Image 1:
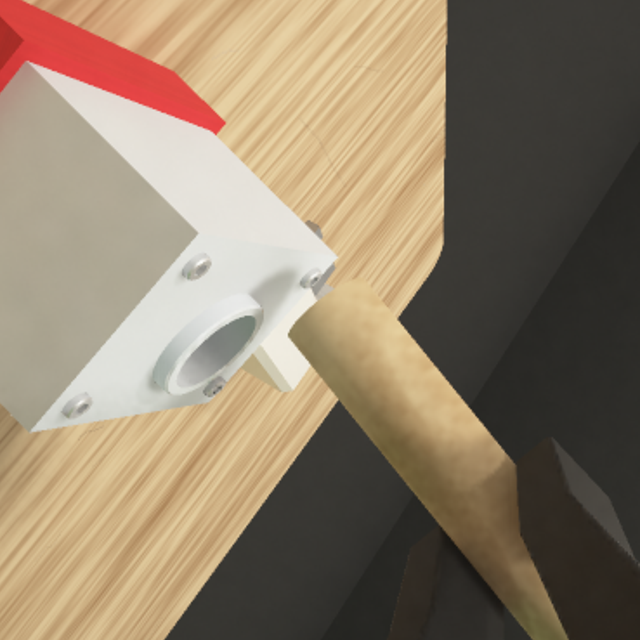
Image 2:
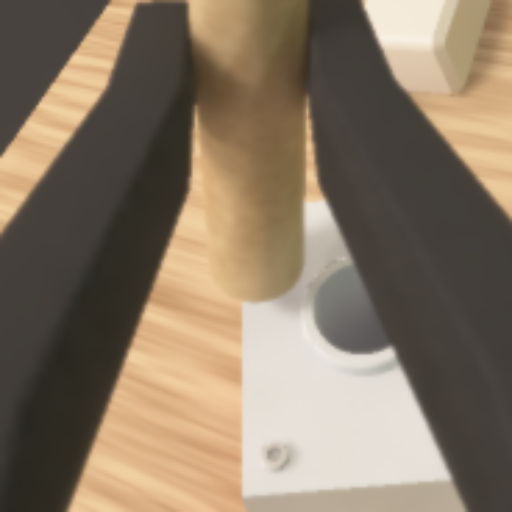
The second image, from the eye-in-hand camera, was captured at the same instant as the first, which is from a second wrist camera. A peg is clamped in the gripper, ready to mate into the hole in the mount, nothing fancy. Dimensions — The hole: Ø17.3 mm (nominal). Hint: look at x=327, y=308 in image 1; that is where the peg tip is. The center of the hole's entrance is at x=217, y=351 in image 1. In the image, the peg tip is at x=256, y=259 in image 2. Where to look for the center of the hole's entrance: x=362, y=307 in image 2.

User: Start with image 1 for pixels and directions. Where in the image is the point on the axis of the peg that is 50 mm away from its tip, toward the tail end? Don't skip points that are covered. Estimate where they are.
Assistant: x=506, y=529
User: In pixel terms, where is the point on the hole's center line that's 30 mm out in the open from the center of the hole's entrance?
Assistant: x=338, y=474
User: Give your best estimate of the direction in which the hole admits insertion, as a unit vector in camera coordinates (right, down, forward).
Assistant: [-0.71, -0.70, 0.06]
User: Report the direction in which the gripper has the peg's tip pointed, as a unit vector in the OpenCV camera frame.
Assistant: [-0.63, -0.77, 0.03]
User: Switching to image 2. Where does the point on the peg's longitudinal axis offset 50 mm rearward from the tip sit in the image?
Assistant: x=250, y=63
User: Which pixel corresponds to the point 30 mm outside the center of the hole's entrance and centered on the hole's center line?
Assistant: x=348, y=205
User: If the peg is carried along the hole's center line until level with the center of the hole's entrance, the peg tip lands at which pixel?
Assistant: x=261, y=282
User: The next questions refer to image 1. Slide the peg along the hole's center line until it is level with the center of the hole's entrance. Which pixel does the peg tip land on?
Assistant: x=298, y=279
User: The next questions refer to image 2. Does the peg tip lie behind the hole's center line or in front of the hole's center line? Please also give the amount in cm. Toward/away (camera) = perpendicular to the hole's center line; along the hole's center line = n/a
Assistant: Behind, 0.88 cm
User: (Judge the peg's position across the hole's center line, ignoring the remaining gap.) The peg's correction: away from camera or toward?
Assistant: Toward the camera.
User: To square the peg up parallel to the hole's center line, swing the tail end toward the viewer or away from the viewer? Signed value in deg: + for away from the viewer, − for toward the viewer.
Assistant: 0
